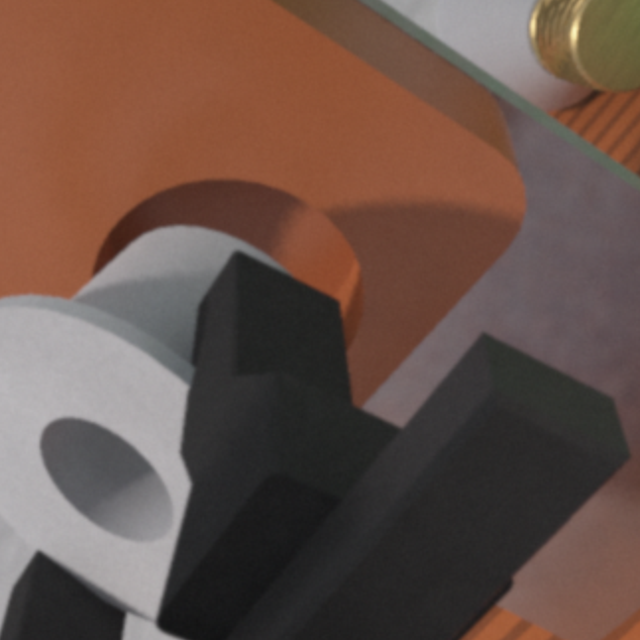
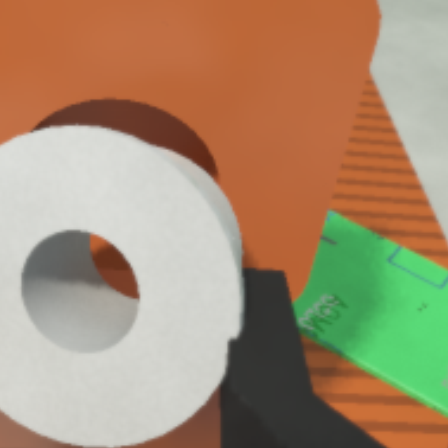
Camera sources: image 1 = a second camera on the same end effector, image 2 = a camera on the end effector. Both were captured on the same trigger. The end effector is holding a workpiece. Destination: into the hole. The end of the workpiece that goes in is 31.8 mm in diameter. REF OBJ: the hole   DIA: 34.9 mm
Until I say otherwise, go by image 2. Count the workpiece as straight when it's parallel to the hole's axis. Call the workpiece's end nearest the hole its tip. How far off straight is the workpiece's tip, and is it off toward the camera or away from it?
22.2°, away from the camera

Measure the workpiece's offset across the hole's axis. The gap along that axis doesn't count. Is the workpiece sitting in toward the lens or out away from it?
in

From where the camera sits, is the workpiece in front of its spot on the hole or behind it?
in front

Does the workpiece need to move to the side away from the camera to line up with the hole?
Yes

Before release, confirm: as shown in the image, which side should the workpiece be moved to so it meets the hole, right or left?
Left

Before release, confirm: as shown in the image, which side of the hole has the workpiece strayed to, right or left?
Right

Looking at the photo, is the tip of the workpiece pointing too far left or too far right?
It's pointing too far right.

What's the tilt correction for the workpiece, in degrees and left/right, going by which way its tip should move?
18.7° left
